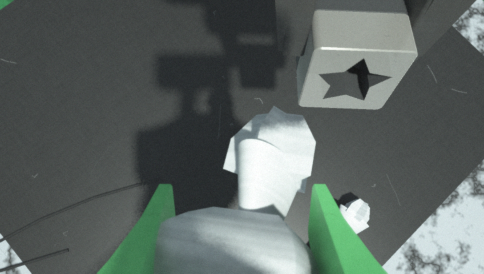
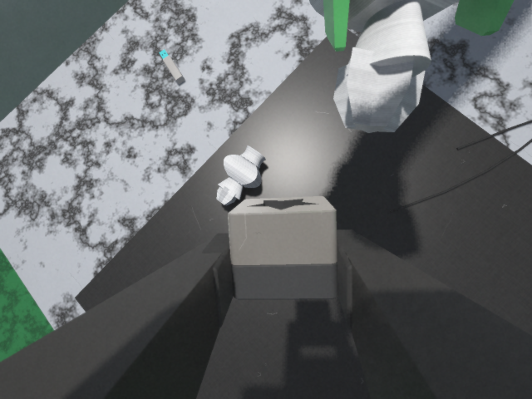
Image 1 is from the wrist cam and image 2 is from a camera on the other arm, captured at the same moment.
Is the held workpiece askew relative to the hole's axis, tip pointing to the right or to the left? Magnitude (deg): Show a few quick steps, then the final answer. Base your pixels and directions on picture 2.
Tip at [369, 128]
30 mm back along its center line: [390, 10]
If it were straight, that would be at [368, 7]
The difference has a component of 23.5 px to the right
At about 4.2 px/mm, that's 23.5 / 4.2 = 5.6 mm
Its tail end leans asin(5.6 / 30) = 11° that way, so its tip points to the left
Final answer: left, 11 deg

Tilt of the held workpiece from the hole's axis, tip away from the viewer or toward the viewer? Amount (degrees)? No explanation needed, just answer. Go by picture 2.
toward, 4 deg

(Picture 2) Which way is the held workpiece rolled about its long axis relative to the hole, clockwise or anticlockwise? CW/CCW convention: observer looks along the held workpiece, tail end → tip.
anticlockwise

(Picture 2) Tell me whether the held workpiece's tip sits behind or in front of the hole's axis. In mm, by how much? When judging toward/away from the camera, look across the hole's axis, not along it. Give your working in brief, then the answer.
Picture 2: tip at [369, 128], hole at [282, 203]
Picture 1: tip at [281, 119], hole at [351, 82]
Let g be the gap along the axis, d the offset away from picture 2's camera, and s the offset to the right in picture 2
s ≈ 25.4 mm
In picture 2 it looks 19.0 mm out along the axis: 0.99 g + 0.15 d - 0.02 s = 19.0
In picture 1 it looks -18.9 mm across the axis (right is positive): -0.44 d - 0.9 s = -18.9
Solving: g = 21.1 mm, d = -9.0 mm
Final answer: in front, 9.0 mm
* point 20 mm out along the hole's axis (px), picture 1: [359, 138]
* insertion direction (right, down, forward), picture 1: [0.03, -0.89, 0.46]
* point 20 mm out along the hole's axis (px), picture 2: [279, 140]
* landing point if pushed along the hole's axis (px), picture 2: [369, 206]
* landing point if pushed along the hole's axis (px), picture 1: [279, 57]

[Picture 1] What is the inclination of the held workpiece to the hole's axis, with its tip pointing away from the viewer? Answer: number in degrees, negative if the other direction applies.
0
